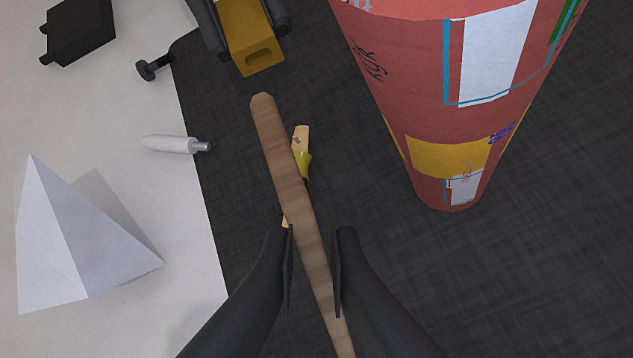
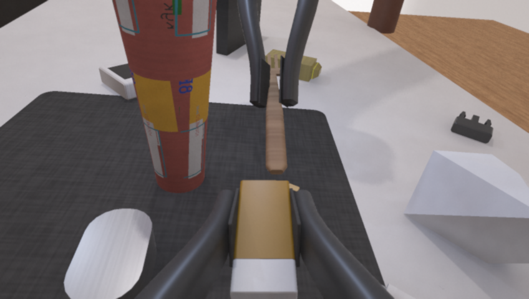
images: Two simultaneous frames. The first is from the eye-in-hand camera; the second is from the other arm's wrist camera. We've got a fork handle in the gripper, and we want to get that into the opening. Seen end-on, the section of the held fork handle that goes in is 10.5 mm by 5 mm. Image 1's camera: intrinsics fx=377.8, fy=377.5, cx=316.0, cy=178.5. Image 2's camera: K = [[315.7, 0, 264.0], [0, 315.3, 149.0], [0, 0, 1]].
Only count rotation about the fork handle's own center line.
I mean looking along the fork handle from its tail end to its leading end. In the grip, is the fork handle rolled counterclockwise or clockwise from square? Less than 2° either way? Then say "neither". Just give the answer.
counterclockwise
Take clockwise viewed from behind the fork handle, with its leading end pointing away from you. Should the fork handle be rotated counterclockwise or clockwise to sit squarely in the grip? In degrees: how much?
clockwise, 13°
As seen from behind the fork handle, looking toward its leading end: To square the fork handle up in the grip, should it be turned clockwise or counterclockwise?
clockwise
